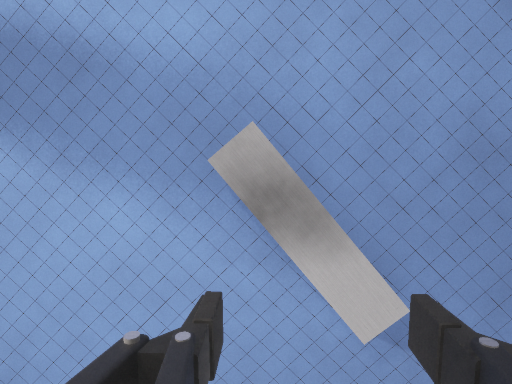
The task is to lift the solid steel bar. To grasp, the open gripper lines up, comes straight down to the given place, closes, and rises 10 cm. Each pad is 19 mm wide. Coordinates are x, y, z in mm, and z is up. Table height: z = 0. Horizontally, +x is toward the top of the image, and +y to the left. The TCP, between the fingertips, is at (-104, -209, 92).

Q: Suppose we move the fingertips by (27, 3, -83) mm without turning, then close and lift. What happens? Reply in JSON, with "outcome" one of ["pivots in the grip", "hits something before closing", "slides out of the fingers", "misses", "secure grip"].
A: {"outcome": "pivots in the grip"}

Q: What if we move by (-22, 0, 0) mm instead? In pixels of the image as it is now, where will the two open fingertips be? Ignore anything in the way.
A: (223, 367) and (405, 371)

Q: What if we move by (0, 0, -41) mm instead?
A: (234, 278) and (375, 279)
